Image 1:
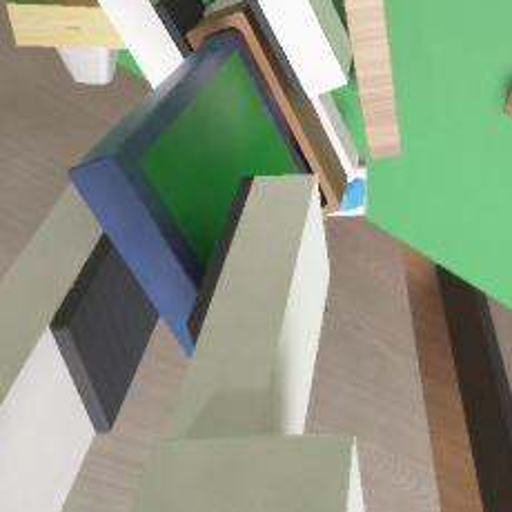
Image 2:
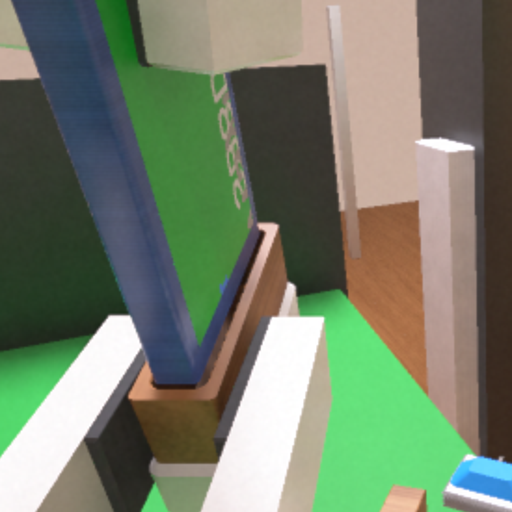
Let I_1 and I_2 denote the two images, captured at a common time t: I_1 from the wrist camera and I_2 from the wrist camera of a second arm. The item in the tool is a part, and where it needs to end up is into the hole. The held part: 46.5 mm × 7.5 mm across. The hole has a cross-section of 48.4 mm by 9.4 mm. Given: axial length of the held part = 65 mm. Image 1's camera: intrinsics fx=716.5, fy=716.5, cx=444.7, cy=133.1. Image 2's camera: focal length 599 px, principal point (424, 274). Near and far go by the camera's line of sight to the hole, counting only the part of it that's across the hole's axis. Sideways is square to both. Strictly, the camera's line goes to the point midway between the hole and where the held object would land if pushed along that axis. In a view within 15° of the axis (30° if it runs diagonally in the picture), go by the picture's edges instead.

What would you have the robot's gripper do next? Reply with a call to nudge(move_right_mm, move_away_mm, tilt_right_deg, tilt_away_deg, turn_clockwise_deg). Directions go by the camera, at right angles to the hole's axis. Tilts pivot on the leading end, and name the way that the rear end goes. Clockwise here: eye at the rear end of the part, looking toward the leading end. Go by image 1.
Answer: nudge(0.5, 0.4, 0, 0, 0)

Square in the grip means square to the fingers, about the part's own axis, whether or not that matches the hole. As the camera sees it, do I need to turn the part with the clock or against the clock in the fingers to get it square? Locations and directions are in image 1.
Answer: with

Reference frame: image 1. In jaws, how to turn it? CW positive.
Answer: +19.9°
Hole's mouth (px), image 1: (267, 126)
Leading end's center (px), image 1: (266, 124)
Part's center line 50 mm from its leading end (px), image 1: (202, 239)
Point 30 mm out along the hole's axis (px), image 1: (234, 185)
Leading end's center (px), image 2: (215, 296)
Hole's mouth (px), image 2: (216, 295)
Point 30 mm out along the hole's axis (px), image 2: (179, 154)
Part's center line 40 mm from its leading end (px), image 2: (163, 95)
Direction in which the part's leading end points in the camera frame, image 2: [0.00, 0.80, 0.59]
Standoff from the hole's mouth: 0.2 mm
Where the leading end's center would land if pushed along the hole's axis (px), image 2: (215, 297)
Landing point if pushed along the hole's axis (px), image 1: (266, 124)

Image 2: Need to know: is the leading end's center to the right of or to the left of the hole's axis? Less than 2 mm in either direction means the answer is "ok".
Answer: ok

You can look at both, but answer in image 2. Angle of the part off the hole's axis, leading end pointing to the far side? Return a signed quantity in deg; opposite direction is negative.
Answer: -0.1
